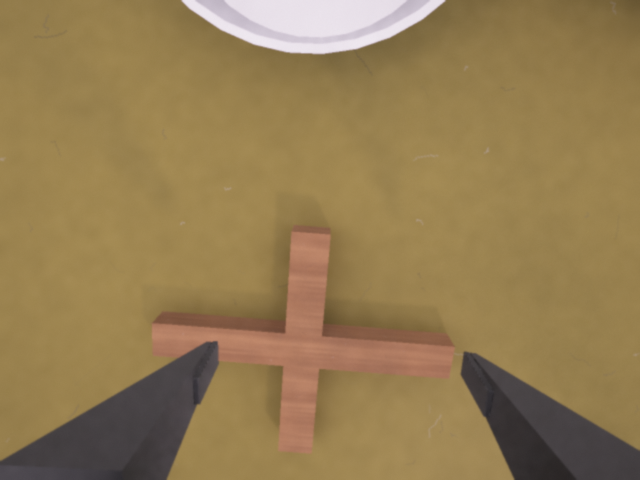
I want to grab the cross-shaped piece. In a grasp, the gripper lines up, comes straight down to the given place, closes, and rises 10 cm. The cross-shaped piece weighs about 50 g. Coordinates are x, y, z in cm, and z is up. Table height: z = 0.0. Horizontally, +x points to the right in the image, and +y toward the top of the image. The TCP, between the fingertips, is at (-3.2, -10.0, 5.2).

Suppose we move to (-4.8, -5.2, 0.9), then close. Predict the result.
It's held firmly, and lifts cleanly.

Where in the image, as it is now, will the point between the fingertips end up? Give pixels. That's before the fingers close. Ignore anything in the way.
(308, 230)

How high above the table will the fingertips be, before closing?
0.9 cm
